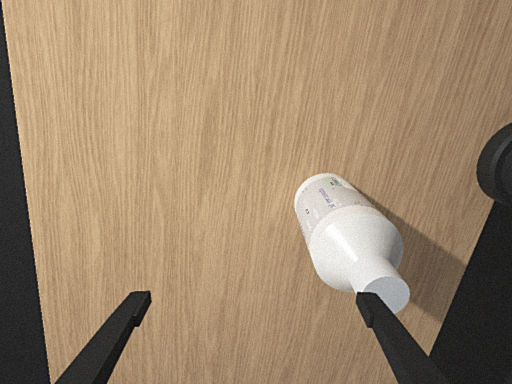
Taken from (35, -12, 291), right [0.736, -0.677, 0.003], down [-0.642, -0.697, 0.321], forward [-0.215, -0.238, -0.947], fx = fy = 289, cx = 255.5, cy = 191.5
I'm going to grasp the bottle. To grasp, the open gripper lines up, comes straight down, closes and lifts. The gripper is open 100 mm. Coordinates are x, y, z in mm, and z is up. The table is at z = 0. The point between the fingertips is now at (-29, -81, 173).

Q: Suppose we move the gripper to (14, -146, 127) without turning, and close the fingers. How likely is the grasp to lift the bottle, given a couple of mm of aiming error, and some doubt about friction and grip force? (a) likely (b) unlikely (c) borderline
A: a
